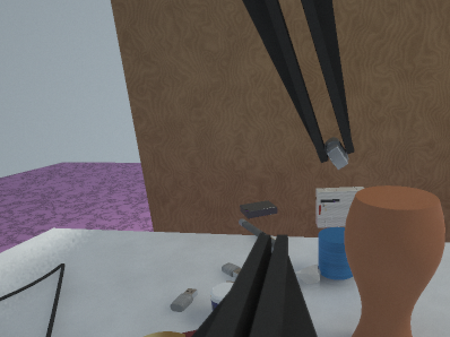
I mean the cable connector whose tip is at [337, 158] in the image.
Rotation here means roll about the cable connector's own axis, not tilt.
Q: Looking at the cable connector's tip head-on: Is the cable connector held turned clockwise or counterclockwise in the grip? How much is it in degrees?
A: 15 degrees counterclockwise

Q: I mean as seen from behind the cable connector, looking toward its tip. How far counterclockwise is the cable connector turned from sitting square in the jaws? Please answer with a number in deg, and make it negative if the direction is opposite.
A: -15

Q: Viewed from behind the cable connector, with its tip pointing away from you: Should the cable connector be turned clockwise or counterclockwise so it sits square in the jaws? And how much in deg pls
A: 15 degrees counterclockwise

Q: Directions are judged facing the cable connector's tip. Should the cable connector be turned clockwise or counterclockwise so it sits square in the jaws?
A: Clockwise
